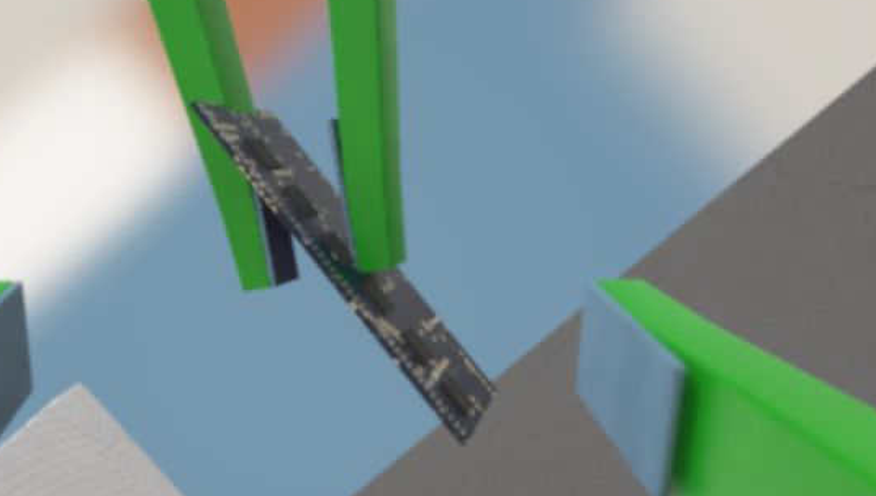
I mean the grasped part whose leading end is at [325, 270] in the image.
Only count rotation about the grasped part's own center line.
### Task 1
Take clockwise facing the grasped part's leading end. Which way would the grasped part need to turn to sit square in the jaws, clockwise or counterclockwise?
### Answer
clockwise
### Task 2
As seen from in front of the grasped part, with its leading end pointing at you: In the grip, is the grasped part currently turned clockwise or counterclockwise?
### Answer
counterclockwise
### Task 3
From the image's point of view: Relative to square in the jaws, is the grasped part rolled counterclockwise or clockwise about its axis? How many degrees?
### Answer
counterclockwise, 30°
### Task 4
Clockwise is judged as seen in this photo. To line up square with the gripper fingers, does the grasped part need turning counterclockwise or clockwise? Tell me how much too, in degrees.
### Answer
clockwise, 30°
